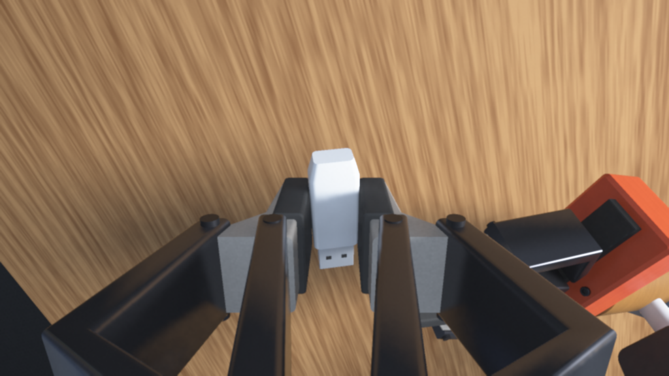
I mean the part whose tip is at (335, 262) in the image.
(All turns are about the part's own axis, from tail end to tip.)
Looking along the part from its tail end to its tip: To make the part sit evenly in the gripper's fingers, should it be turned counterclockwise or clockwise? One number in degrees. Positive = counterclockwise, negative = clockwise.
-9
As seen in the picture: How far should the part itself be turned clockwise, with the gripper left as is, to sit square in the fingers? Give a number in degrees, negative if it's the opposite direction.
9
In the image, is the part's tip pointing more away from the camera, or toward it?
away
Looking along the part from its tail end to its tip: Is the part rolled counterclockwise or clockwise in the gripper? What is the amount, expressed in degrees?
9° counterclockwise
